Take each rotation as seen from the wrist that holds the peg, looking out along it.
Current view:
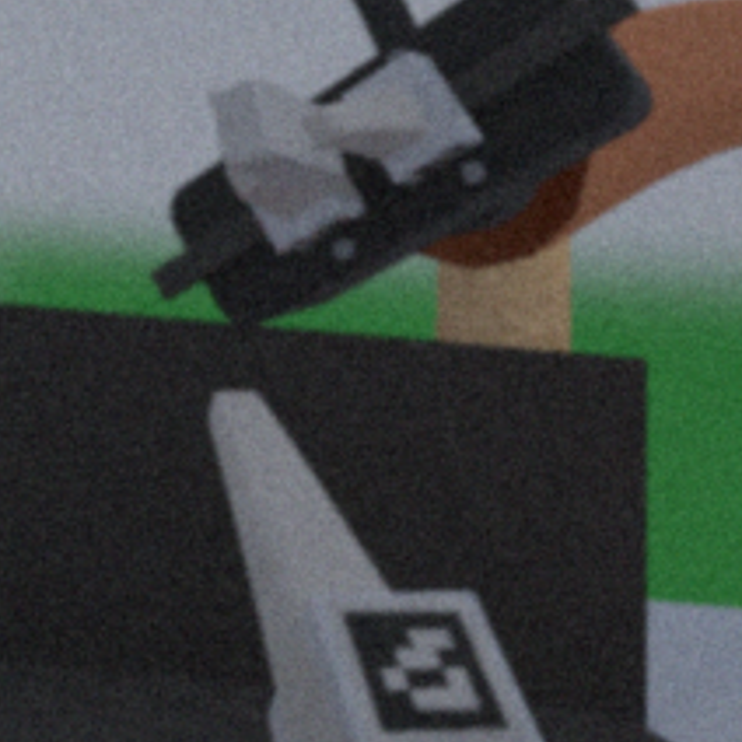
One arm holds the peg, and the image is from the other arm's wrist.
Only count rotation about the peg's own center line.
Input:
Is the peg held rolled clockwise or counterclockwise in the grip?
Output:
Counterclockwise
